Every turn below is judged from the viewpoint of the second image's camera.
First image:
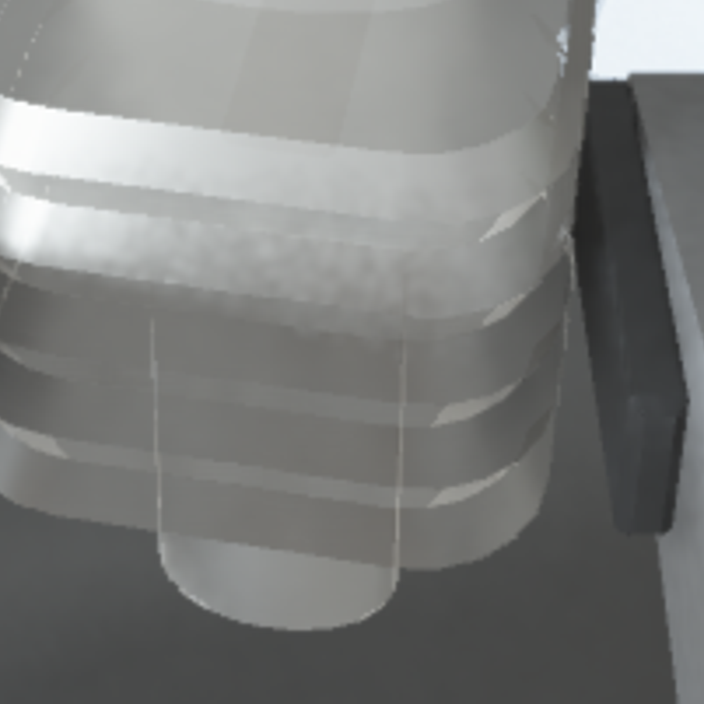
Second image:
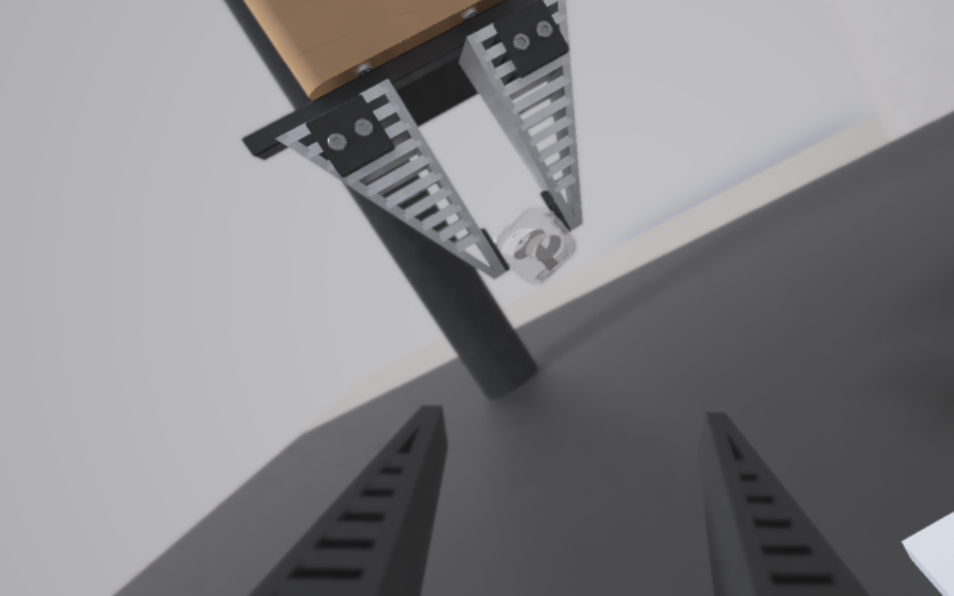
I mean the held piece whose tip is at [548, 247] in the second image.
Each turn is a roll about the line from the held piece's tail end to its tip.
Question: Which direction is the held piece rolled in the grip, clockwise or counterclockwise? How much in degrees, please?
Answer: Counterclockwise, 11 deg
